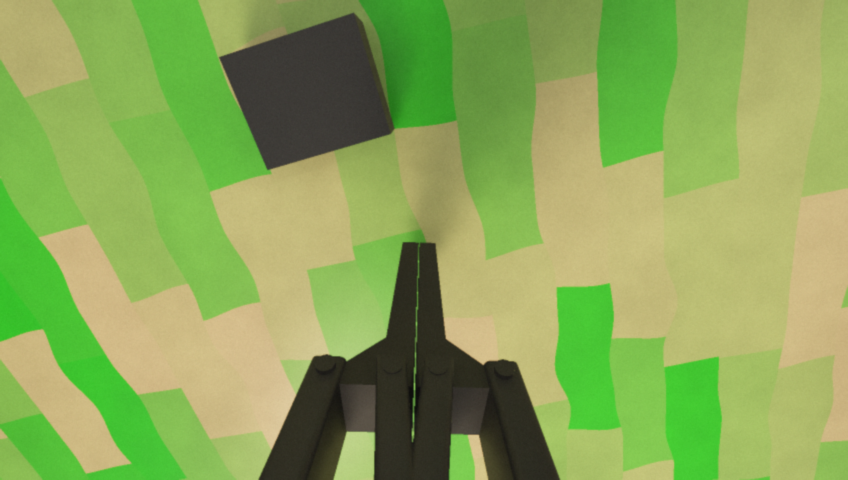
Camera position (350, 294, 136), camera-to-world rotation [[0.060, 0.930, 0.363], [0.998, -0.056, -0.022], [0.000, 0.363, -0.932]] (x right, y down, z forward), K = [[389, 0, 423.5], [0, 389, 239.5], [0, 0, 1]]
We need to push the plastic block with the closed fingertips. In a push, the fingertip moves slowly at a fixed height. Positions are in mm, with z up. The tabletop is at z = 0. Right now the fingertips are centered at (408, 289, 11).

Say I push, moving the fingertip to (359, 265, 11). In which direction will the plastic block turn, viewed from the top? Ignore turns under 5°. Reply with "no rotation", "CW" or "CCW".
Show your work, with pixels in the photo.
The push goes from (418, 265) to (330, 125).
In the photo, it goes mostly up.
The center of mass is at (315, 96).
The push's line passes through the center of mass.
Pushing up, through the center of mass, slides it with almost no turn.
Answer: no rotation
